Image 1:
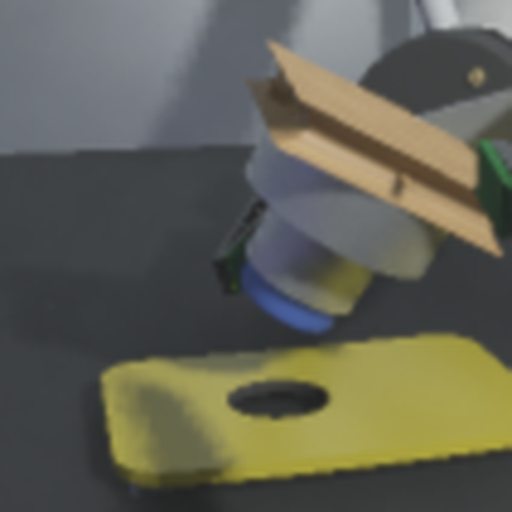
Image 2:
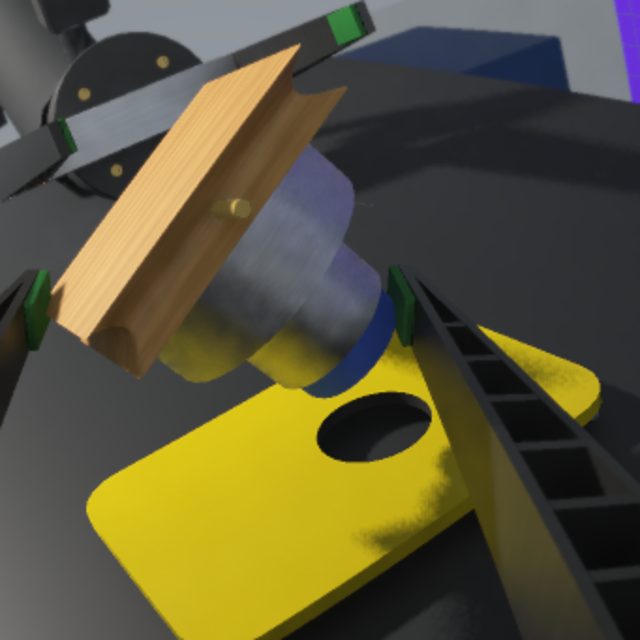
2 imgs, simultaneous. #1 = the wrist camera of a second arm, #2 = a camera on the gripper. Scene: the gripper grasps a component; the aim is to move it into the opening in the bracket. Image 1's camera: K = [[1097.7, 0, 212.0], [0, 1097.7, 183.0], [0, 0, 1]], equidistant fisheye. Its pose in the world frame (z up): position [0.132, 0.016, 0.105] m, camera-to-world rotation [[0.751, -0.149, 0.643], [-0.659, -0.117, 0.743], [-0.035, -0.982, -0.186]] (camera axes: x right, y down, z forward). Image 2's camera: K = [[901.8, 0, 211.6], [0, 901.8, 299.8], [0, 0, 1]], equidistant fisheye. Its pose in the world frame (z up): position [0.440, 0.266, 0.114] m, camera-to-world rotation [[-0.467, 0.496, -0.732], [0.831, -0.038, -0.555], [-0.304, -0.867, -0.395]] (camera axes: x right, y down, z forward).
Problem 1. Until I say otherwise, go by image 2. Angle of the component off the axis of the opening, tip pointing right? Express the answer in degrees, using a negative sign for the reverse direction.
31

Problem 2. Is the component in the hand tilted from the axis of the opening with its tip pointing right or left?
right
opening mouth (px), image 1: (278, 398)
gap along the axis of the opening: 22 mm
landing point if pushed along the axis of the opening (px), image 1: (285, 390)
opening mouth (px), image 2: (373, 425)

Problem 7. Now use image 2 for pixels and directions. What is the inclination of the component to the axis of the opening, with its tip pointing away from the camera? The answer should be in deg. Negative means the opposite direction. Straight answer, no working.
4

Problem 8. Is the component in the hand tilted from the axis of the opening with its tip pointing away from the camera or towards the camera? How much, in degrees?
4° away
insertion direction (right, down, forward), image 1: [0.04, 0.98, 0.19]
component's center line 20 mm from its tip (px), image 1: (327, 231)

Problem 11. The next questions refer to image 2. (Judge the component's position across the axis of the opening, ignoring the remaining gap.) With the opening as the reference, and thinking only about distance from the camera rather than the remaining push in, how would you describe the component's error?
Closer to the camera than the target
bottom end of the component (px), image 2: (351, 347)
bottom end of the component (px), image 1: (284, 301)
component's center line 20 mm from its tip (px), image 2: (276, 286)
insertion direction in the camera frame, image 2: [0.30, 0.87, 0.39]
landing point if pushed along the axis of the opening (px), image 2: (376, 439)
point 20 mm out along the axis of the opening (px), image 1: (277, 318)

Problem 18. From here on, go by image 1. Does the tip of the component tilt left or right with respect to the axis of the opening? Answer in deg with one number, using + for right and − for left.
-31

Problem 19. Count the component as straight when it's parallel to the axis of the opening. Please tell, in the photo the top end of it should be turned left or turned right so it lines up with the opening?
left
